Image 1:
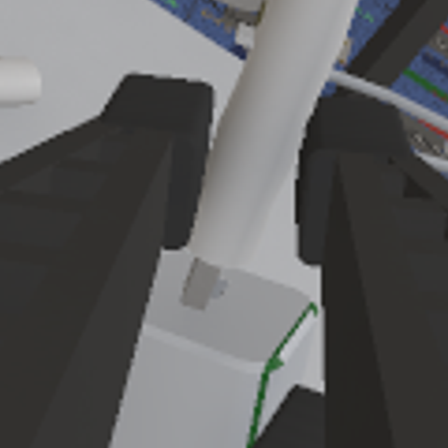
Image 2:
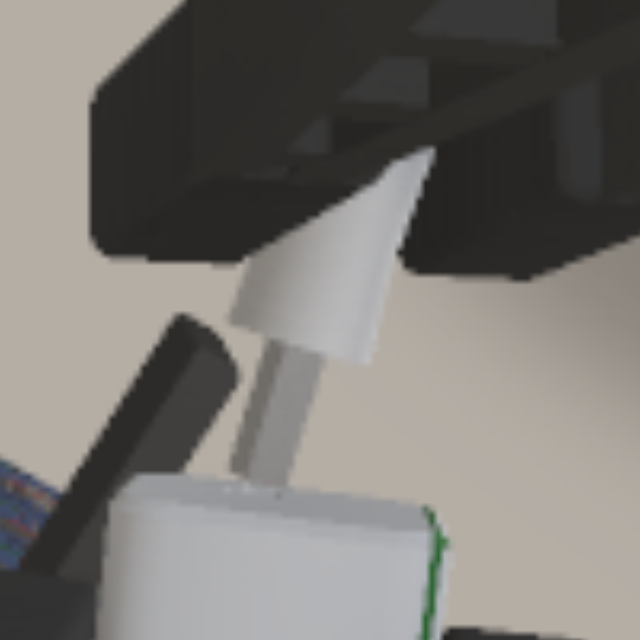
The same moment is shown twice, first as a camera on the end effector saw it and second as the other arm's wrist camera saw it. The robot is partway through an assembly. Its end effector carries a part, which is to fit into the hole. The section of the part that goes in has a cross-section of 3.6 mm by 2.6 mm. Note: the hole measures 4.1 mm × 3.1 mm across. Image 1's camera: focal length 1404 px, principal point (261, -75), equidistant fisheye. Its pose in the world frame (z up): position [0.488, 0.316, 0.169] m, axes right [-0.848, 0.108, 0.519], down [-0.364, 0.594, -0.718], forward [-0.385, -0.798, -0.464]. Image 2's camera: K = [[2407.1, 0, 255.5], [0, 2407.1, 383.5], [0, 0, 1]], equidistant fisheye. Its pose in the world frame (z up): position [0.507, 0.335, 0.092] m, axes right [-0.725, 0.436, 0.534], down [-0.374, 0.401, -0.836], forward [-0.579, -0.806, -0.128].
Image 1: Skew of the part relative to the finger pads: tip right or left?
Left
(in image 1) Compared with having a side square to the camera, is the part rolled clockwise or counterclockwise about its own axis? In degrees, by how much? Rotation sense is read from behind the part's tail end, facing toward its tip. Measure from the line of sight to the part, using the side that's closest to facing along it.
Hard to tell from this view: probably between 25° clockwise and 25° counterclockwise. A closer look or another angle would help.
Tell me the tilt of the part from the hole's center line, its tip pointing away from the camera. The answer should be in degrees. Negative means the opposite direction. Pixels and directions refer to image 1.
2
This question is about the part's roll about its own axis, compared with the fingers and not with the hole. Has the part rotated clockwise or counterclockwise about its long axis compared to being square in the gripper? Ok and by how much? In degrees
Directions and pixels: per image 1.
Unclear from this view: somewhere between 30° clockwise and 19° counterclockwise. I'd look again from closer, or from another side.
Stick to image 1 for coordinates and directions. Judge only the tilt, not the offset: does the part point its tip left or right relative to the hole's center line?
Left
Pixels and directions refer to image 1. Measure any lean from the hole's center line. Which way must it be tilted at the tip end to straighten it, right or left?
right
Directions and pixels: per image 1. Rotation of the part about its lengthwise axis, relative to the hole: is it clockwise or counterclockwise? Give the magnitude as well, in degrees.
Can't tell exactly from this view: probably between 11° clockwise and 38° counterclockwise. I'd look again from closer, or from another side.
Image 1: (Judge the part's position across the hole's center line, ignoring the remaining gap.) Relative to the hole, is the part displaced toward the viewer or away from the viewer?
Toward the viewer
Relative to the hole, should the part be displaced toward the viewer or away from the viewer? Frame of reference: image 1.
Away from the viewer
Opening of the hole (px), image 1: (210, 286)
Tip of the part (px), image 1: (193, 298)
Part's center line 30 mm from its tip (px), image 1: (288, 61)
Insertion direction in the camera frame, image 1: [-0.16, 0.94, 0.31]
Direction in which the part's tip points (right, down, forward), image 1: [-0.33, 0.88, 0.33]
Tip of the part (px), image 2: (255, 480)
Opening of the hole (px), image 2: (254, 492)
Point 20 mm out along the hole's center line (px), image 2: (293, 166)
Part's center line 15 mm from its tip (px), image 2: (329, 236)
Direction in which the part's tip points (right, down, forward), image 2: [-0.29, 0.96, 0.04]
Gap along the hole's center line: 1.3 mm
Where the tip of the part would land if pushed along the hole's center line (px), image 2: (253, 502)
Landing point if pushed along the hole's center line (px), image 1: (191, 308)
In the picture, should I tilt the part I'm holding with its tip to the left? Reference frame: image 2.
No
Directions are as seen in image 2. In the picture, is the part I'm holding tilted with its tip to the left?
Yes
